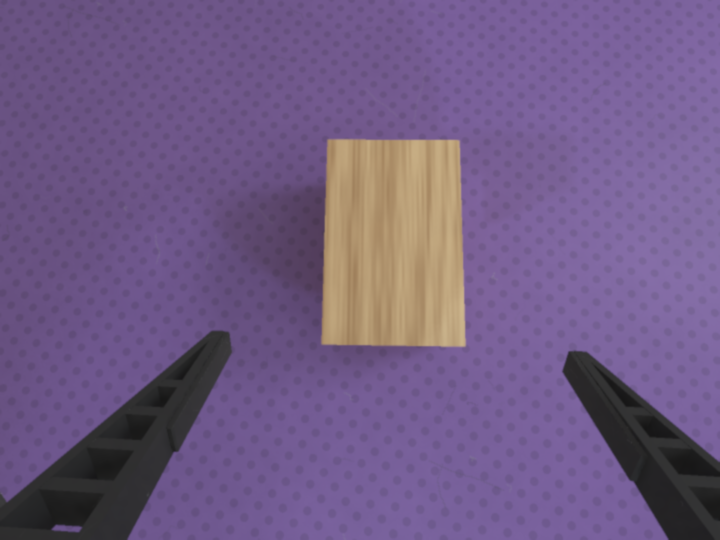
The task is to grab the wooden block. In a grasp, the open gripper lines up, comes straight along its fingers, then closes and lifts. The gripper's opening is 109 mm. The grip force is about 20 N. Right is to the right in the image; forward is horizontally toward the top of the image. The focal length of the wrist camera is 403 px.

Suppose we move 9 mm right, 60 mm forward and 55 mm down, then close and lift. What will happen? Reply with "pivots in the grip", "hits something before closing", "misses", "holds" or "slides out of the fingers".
holds
